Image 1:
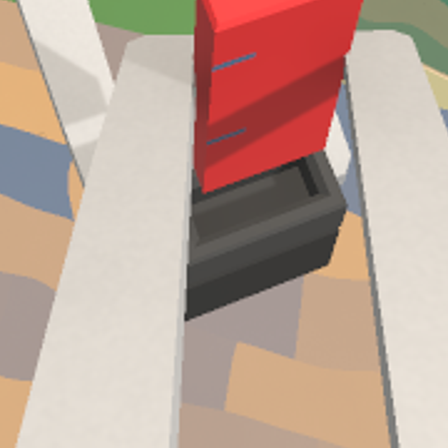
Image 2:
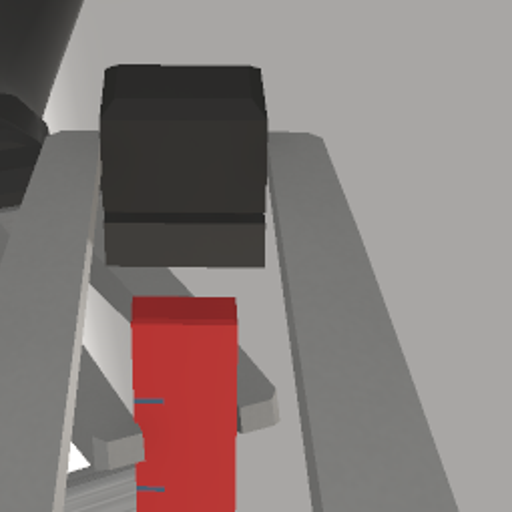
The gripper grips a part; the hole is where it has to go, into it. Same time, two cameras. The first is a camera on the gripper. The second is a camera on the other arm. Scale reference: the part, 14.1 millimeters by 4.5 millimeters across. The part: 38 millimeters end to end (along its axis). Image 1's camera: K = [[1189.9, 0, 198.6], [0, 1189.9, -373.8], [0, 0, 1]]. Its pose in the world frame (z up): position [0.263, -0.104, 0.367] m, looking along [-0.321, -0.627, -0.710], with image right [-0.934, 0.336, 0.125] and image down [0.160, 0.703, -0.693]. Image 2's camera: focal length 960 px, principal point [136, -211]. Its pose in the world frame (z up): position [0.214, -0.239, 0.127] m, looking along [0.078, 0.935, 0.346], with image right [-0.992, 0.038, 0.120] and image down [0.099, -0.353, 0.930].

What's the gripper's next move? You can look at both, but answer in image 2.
It's lined up and straight, so guide it straight in.

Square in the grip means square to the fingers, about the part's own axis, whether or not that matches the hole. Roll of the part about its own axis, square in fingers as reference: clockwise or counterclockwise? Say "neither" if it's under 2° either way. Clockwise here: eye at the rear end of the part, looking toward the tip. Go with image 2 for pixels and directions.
Counterclockwise
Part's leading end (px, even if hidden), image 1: [256, 152]
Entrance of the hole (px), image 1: [252, 190]
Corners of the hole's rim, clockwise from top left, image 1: [183, 189], [302, 146], [320, 190], [199, 236]
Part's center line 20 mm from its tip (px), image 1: [268, 73]
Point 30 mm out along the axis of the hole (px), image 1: [269, 79]
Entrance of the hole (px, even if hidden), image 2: [184, 238]
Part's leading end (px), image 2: [184, 307]
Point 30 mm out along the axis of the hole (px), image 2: [186, 409]
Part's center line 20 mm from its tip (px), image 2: [185, 418]
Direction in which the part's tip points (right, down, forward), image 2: [-0.02, -0.95, -0.32]
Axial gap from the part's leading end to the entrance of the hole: 12 mm
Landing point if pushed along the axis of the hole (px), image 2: [183, 238]
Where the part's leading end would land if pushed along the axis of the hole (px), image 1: [250, 190]

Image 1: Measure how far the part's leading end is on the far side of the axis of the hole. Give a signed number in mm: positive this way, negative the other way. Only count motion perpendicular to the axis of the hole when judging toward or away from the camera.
0

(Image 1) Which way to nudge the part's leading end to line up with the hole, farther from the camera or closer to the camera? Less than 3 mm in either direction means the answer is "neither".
neither
